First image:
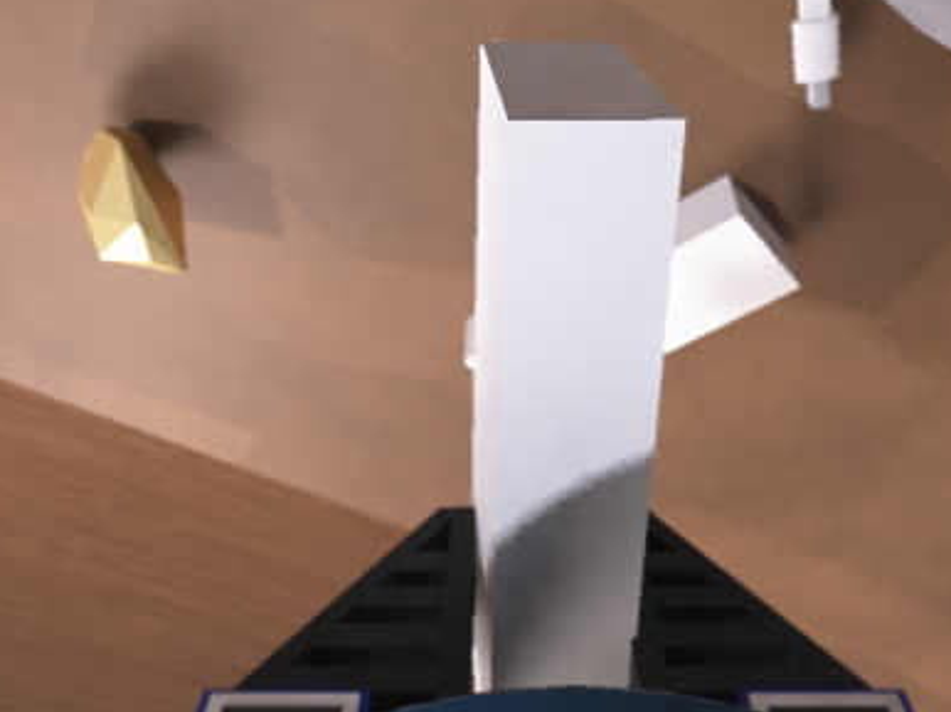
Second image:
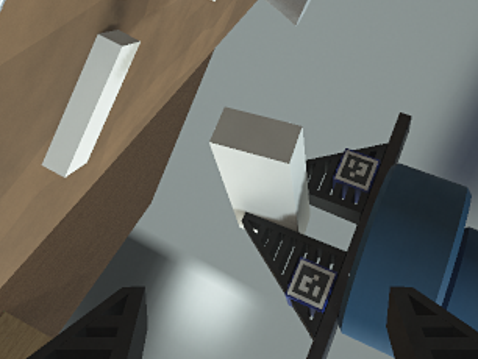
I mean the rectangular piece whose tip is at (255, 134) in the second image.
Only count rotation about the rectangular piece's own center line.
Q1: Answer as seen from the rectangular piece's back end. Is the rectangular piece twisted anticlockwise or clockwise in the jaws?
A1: Clockwise
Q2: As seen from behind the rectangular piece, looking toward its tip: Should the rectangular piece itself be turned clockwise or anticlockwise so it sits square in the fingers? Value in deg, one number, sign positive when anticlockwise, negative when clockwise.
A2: 6
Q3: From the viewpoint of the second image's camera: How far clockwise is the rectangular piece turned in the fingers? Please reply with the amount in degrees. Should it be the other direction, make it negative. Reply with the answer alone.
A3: -6
